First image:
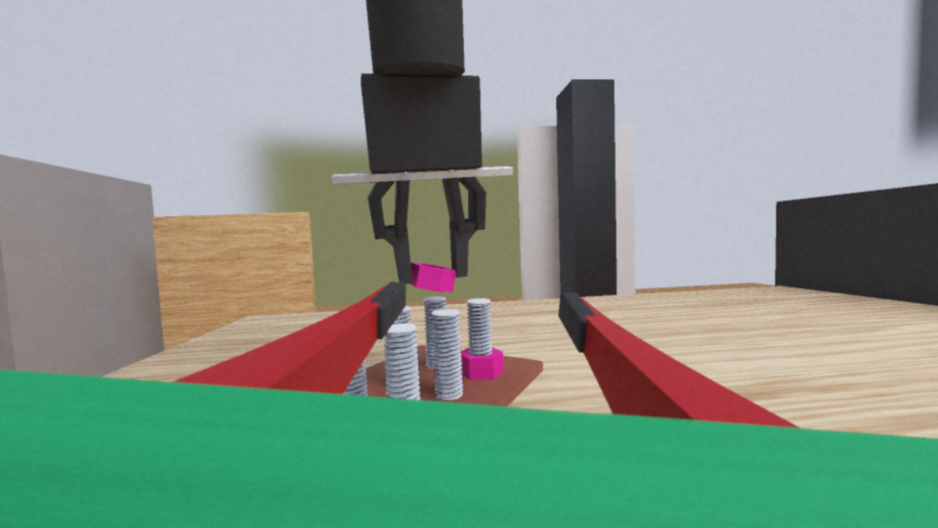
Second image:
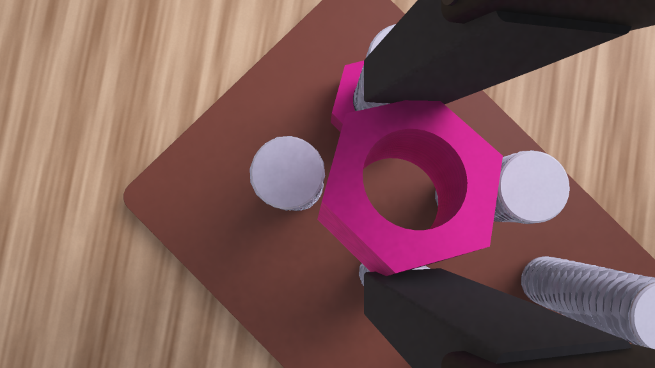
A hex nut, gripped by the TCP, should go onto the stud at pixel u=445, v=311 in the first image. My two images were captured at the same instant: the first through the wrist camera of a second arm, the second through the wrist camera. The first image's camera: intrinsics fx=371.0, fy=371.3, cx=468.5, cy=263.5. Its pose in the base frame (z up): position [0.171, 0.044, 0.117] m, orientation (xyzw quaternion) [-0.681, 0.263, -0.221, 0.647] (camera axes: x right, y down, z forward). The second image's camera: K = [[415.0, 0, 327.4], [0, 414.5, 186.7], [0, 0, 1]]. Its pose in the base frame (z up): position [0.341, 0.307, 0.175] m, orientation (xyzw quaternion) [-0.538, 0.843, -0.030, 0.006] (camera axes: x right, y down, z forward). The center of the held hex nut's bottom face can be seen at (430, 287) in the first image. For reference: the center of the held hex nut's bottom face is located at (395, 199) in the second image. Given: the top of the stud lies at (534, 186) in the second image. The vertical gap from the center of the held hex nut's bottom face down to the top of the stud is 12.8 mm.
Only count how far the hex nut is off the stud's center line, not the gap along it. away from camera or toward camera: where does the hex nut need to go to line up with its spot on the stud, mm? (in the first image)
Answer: toward camera, 38 mm
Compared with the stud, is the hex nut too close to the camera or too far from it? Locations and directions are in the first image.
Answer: Too far
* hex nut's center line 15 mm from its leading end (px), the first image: (433, 269)
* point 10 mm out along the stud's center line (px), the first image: (444, 297)
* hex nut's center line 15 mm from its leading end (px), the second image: (412, 180)
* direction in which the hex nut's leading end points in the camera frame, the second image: [-0.07, 0.28, 0.96]
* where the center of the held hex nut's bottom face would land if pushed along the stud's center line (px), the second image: (385, 201)
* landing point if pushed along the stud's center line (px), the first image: (430, 303)
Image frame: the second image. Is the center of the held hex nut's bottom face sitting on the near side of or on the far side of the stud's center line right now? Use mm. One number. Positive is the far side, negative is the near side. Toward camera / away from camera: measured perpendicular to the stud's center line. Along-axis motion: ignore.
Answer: -40
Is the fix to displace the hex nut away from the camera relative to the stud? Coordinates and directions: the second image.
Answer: Yes
